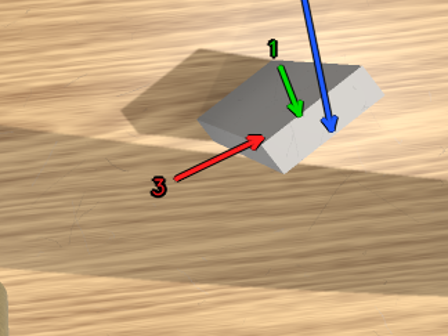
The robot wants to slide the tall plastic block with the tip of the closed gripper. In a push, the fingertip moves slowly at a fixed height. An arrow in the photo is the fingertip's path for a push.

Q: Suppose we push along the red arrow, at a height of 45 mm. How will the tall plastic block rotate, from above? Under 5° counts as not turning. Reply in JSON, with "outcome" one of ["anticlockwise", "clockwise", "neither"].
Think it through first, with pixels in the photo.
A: The push goes from (176, 178) to (261, 138).
In the photo, it goes mostly right.
The center of mass is at (277, 109). Projected to the push's height, it's at (283, 110).
The push's line passes below the center of mass.
Pushing right, below the center of mass, turns it counterclockwise.
Answer: {"outcome": "anticlockwise"}
